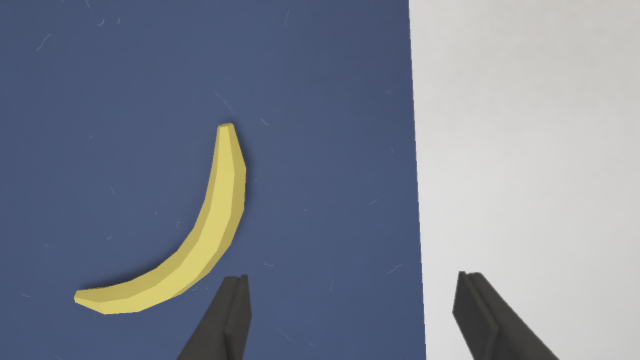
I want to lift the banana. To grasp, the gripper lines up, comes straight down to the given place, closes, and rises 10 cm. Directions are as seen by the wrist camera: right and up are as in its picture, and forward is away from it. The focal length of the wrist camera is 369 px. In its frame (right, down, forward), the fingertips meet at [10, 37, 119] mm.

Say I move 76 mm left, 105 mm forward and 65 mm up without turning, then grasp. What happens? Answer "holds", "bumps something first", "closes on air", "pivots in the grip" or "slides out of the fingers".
holds

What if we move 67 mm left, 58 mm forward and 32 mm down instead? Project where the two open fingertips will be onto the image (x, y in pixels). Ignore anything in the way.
[134, 323] and [271, 321]

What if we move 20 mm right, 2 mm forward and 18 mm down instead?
[310, 346] and [511, 343]

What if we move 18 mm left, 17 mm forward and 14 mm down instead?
[211, 318] and [390, 315]

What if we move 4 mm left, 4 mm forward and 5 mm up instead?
[241, 278] and [440, 275]

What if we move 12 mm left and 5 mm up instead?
[211, 280] and [415, 277]

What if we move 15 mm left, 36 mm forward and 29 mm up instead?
[229, 199] and [386, 197]

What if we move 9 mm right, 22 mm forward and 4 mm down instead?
[284, 286] and [456, 283]

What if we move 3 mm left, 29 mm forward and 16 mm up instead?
[257, 232] and [421, 230]
